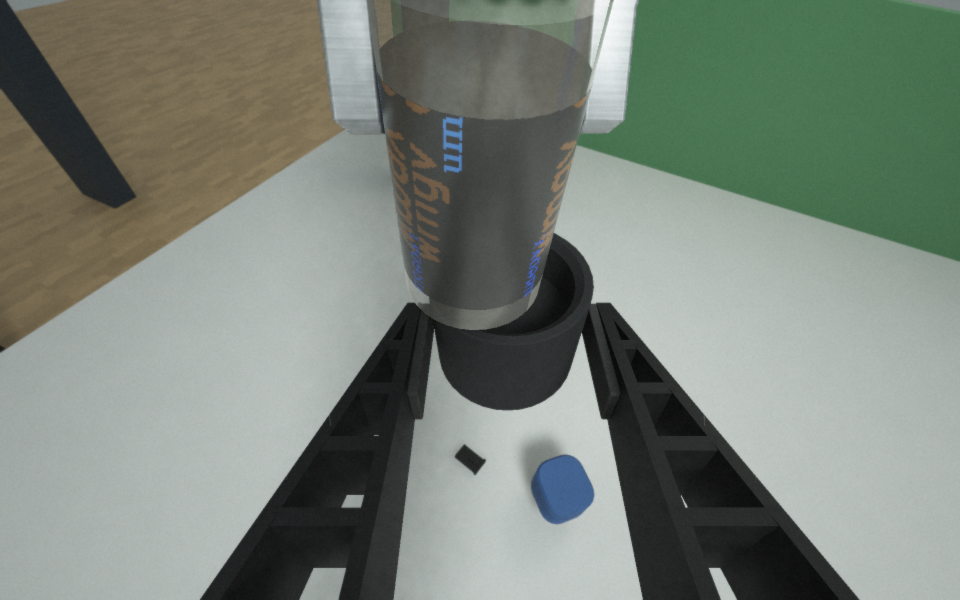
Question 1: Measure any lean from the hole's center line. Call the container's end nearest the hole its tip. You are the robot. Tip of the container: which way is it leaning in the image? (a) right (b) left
b
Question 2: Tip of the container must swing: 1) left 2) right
2
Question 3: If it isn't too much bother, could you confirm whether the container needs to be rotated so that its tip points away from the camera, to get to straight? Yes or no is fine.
No
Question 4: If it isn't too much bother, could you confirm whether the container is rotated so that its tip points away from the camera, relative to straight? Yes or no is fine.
Yes
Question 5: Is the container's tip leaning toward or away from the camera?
It's leaning away from the camera.
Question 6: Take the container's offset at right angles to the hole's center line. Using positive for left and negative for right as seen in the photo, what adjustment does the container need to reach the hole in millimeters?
-9.3 mm
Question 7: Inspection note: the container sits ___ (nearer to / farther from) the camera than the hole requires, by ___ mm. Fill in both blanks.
Nearer to, 2.8 mm
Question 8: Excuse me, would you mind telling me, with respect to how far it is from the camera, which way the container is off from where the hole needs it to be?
Too near the camera
